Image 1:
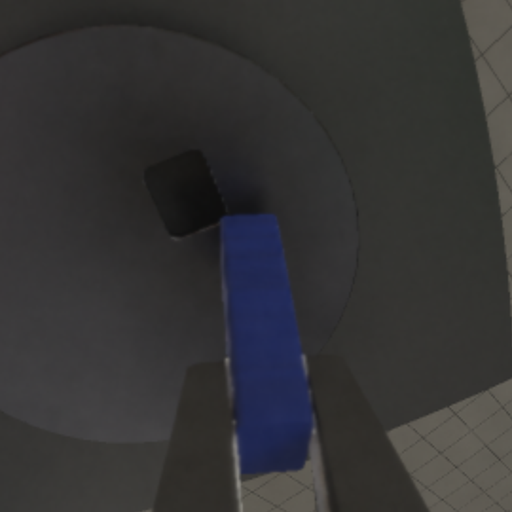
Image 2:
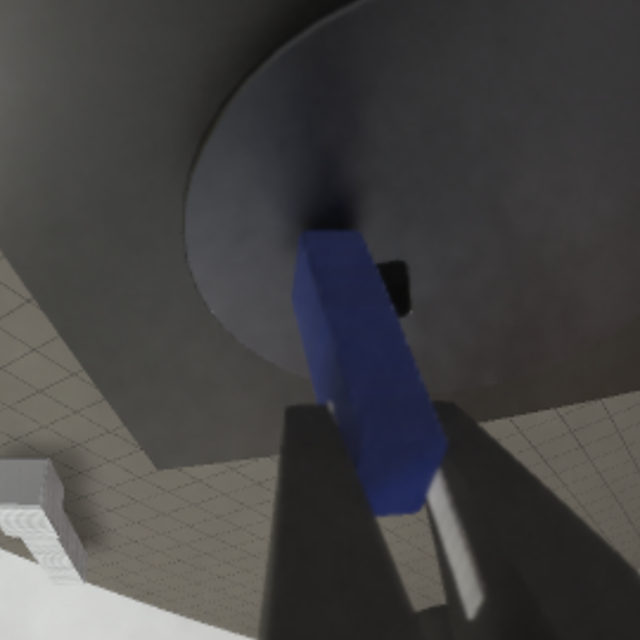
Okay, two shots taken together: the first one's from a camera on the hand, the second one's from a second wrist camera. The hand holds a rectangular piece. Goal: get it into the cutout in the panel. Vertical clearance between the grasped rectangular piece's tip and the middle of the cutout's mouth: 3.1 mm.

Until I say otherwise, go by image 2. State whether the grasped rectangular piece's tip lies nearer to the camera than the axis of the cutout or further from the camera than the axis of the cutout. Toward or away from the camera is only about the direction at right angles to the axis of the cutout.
nearer
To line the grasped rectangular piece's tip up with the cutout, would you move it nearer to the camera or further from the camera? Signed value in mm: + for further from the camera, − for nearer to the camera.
12.7
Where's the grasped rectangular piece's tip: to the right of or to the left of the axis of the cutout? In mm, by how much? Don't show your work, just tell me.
left, 7.9 mm
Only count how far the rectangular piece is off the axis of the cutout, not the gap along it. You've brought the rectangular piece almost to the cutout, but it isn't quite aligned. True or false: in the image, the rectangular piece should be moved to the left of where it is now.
False
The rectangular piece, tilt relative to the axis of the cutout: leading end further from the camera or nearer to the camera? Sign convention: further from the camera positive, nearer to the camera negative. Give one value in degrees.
11
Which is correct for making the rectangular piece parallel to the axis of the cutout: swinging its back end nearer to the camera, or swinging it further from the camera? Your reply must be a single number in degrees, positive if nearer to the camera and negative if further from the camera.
-11
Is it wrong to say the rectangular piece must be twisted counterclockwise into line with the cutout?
No
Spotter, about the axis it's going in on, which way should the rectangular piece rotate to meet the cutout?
Counterclockwise
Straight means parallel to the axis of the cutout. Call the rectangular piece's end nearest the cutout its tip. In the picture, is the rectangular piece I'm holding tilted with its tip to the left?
Yes
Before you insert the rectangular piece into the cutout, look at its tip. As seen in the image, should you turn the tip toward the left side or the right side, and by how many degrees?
The right side, 7 degrees
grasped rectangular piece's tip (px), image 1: [248, 244]
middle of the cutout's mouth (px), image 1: [185, 196]
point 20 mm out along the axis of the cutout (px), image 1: [193, 245]
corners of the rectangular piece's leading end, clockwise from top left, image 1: [220, 216], [277, 214], [273, 270], [220, 272]
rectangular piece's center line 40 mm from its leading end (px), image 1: [269, 421]
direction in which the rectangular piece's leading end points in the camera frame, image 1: [0.00, -0.66, 0.75]
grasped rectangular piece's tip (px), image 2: [326, 268]
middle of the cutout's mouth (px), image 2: [376, 294]
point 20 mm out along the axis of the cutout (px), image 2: [392, 387]
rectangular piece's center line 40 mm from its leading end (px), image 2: [385, 451]
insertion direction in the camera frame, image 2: [0.03, -0.76, 0.65]
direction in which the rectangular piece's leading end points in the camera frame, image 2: [-0.04, -0.60, 0.80]
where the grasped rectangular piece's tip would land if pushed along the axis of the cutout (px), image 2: [324, 254]
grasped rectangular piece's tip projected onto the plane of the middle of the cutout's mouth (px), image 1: [245, 237]
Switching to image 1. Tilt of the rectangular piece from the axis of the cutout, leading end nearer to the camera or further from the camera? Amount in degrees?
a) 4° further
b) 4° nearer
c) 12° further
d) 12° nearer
d
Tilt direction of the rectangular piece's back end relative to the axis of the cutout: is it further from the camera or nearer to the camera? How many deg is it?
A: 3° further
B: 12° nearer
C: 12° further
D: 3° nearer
C
